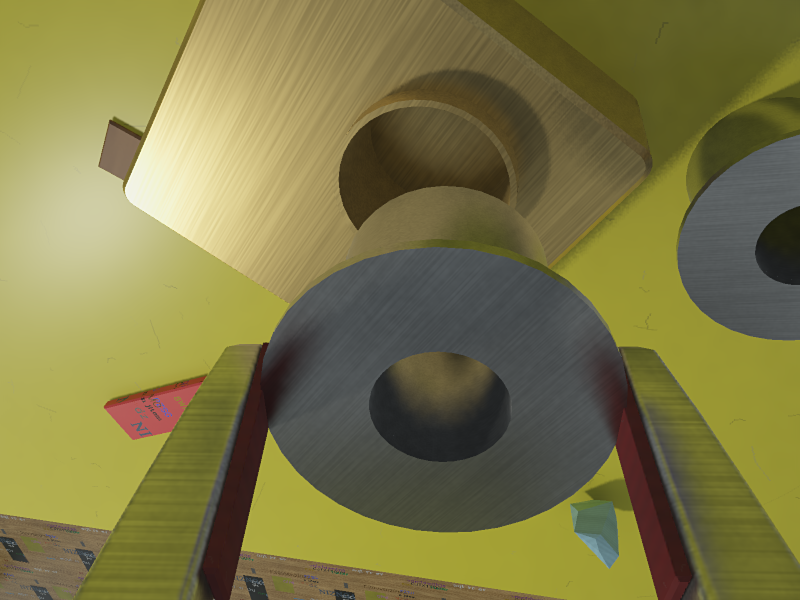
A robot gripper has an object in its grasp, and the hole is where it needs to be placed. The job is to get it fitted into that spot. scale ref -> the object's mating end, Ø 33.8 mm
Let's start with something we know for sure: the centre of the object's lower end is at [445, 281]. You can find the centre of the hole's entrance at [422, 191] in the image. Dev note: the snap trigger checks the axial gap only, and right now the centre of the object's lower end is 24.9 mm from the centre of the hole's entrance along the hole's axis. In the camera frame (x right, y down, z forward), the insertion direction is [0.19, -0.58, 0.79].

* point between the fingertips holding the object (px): [437, 359]
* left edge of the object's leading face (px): [347, 255]
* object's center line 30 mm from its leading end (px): [440, 396]
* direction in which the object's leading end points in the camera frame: [0.08, -0.52, 0.85]
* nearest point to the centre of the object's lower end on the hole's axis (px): [397, 259]
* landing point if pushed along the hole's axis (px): [463, 210]
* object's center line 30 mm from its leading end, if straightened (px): [413, 408]
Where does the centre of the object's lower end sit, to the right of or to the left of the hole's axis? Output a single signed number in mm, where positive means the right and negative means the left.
9
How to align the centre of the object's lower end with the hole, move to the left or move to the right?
left
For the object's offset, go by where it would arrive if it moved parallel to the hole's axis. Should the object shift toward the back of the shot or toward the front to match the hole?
Toward the front
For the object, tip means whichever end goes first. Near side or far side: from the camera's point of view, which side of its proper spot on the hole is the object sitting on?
Far side
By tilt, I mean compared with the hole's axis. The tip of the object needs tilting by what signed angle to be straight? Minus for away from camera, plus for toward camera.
+6°
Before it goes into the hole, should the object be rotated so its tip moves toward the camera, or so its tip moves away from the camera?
It should be rotated so its tip moves toward the camera.
